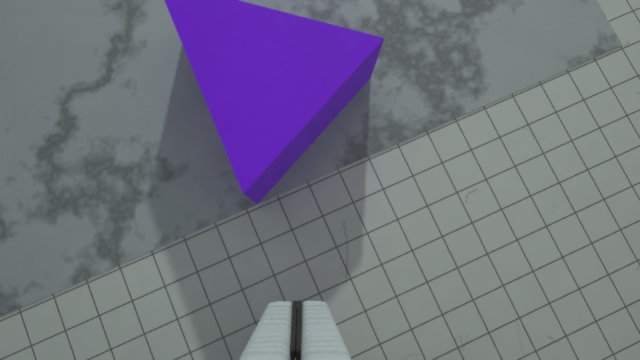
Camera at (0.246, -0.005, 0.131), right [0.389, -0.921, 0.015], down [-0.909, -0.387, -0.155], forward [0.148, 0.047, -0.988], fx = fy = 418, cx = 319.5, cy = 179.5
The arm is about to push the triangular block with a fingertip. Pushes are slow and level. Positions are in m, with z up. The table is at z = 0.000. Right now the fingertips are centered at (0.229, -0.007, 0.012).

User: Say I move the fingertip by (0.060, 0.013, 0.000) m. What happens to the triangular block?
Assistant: It slides, and turns counterclockwise by about 15° (seen from above).
